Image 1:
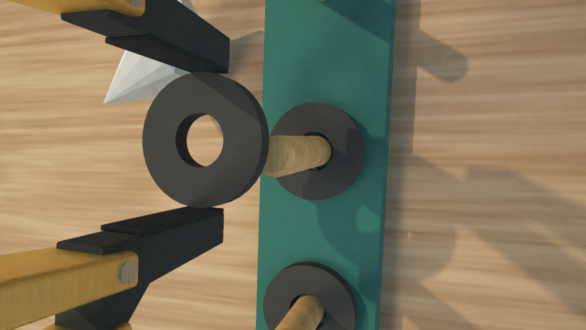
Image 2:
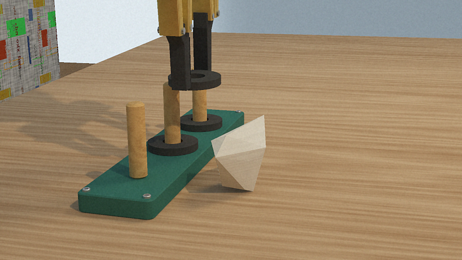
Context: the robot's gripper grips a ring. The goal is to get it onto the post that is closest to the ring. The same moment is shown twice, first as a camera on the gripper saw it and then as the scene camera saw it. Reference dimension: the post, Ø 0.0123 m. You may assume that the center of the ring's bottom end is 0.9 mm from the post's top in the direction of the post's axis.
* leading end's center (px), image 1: (209, 140)
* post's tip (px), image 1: (273, 156)
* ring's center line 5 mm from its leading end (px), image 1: (200, 140)
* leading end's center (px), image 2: (194, 83)
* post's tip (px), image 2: (170, 82)
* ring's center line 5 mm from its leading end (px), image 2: (194, 77)
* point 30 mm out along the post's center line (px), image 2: (169, 42)
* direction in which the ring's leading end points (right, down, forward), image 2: [0.01, 0.95, 0.31]
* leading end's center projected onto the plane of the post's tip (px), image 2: (194, 85)
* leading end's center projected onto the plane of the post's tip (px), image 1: (210, 140)
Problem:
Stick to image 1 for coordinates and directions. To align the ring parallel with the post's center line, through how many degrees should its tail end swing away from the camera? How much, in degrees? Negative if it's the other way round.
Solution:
0
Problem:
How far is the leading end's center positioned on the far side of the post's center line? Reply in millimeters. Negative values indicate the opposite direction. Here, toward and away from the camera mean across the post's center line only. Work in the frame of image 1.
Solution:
19.9
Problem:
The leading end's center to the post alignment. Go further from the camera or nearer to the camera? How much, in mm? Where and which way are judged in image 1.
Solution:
19.9 mm nearer
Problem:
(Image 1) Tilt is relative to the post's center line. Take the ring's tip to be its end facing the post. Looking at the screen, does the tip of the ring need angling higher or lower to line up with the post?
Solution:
Higher
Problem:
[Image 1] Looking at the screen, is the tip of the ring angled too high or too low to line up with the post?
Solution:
Too low
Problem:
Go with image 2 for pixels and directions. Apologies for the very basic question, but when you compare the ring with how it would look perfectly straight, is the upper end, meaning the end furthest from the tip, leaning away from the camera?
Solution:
No
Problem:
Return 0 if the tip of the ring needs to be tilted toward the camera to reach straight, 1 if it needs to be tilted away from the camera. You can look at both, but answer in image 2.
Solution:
0
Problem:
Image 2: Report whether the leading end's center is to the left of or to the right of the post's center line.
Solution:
right
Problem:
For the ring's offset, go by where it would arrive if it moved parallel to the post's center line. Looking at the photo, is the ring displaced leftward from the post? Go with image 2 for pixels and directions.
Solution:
No
